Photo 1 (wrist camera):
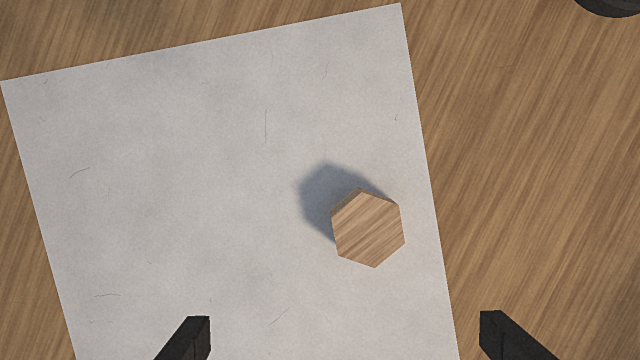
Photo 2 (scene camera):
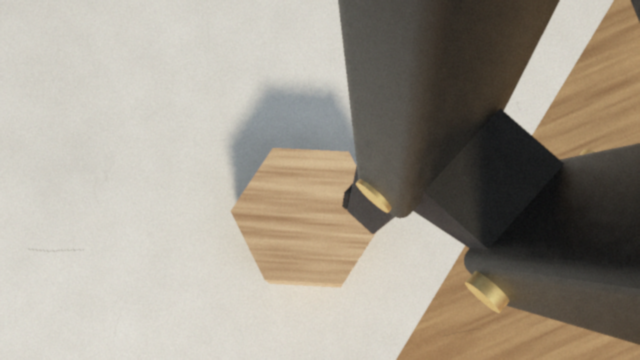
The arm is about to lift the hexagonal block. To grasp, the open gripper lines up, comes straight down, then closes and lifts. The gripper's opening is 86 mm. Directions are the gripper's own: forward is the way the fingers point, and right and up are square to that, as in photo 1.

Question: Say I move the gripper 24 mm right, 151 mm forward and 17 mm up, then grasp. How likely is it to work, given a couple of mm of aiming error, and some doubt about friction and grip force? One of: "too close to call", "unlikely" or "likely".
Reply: too close to call

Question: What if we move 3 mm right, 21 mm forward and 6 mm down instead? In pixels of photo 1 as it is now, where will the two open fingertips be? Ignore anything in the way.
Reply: (234, 320) and (464, 316)

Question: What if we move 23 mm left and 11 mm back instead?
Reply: (122, 352) and (417, 346)

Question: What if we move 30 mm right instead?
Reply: (305, 331) and (571, 326)

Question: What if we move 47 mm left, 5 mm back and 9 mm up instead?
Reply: (50, 315) and (335, 309)

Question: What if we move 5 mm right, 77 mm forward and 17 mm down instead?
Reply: (259, 291) and (428, 288)

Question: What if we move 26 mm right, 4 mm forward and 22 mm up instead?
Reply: (291, 260) and (554, 256)
